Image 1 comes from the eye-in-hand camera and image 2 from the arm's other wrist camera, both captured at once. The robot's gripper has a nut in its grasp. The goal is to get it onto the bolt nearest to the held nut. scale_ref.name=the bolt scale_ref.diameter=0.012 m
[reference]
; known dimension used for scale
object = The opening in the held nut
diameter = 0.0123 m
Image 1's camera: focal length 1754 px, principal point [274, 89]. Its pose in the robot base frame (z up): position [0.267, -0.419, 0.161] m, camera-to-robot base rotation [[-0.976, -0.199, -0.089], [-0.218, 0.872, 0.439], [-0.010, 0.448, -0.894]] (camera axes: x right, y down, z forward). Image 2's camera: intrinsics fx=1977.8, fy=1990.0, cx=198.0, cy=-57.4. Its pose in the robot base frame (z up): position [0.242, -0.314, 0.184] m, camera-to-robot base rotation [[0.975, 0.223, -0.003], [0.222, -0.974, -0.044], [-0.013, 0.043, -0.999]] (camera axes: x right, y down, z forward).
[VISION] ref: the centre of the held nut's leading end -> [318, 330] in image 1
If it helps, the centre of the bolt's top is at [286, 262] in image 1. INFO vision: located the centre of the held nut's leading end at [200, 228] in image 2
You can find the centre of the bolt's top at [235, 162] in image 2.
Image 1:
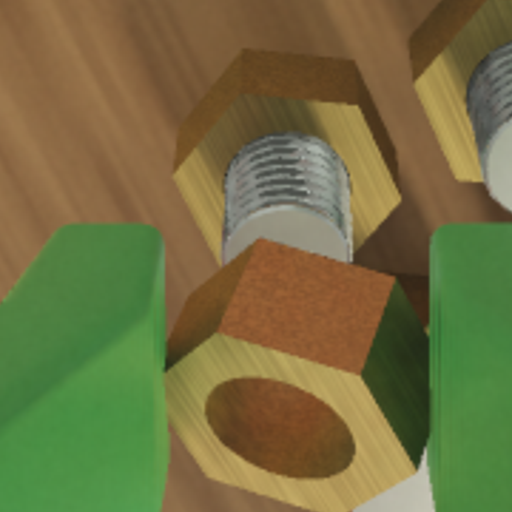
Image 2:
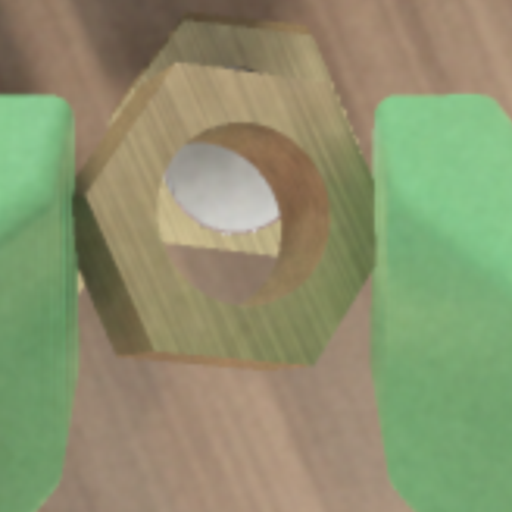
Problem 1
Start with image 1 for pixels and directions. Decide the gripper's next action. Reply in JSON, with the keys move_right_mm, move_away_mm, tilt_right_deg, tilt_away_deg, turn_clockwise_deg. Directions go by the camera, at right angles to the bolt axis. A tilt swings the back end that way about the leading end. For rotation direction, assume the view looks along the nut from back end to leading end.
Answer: {"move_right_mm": -2.7, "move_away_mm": 2.5, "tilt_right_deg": 18, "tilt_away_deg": -16, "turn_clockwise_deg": 0}
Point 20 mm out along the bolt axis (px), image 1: [285, 398]
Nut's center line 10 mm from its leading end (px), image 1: [280, 427]
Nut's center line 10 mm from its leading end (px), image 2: [244, 213]
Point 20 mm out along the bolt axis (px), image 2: [237, 207]
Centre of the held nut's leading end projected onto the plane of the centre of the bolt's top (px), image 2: [202, 194]
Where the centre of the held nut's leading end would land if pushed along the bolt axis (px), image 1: [316, 238]
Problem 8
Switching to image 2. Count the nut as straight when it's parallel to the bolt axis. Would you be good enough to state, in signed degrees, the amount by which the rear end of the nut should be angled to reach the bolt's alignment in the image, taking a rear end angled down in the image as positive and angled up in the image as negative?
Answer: +16°
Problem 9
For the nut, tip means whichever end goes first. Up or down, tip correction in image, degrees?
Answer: Up 16°
